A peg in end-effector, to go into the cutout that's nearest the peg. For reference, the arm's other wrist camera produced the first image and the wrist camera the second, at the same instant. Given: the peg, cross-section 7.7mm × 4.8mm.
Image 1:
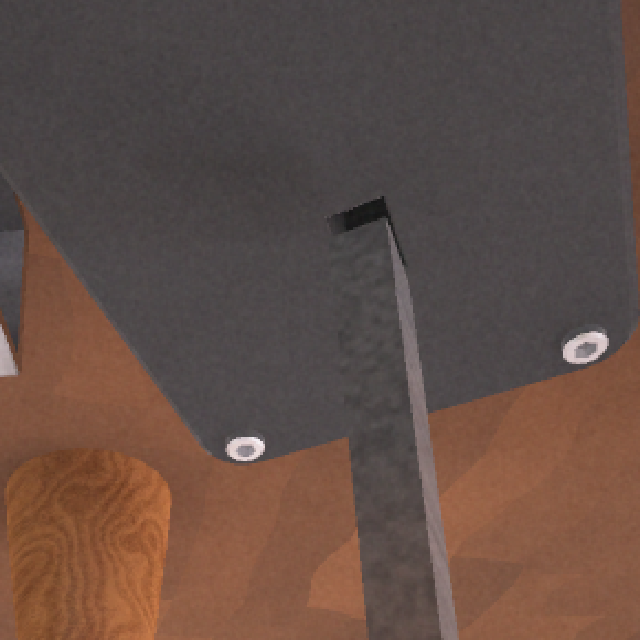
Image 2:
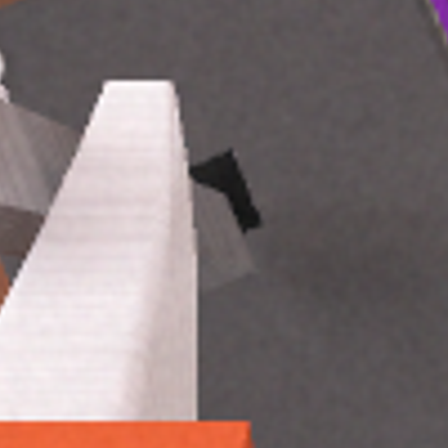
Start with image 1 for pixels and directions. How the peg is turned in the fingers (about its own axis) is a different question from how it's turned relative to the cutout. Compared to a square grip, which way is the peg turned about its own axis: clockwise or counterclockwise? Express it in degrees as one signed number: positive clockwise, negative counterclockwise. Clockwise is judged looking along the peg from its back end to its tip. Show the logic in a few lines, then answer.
Across its tip, its midline runs from [341, 272] to [398, 252]
Square in the fingers, that would run from [340, 262] to [398, 261]
So it's rolled about 24° counterclockwise
Answer: -24
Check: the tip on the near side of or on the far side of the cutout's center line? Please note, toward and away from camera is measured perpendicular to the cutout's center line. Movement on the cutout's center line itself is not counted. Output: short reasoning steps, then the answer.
Image 1: tip at [369, 262], cutout at [367, 243]
Image 2: tip at [217, 242], cutout at [222, 197]
Let g be the gap along the axis, d the offset away from image 1's camera, and s the offset to the right in image 1
s ≈ 0.0 mm
In image 1 it looks 1.5 mm out along the axis: 0.69 g + 0.72 d = 1.5
In image 2 it looks 4.0 mm across the axis (down is positive): -0.8 d + 0.59 s = 4.0
Solving: g = 7.4 mm, d = -5.0 mm
Answer: near side
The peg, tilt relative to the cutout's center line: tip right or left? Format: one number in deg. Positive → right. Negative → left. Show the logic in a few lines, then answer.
Tip at [369, 262]
30 mm back along its center line: [408, 580]
If it were straight, that would be at [408, 580]
The difference has a component of 0.0 px left
At about 14.44 px/mm, that's 0.0 / 14.44 = 0.0 mm
Its back end leans asin(0.0 / 30) = 0° that way
Answer: 0
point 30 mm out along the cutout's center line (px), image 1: [401, 528]
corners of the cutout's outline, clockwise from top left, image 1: [326, 219], [383, 198], [405, 265], [352, 284]
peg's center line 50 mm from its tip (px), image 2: [76, 200]
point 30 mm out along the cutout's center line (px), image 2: [152, 168]
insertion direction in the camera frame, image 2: [0.00, 0.20, 0.98]
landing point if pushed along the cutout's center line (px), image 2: [232, 247]
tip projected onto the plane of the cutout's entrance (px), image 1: [362, 198]
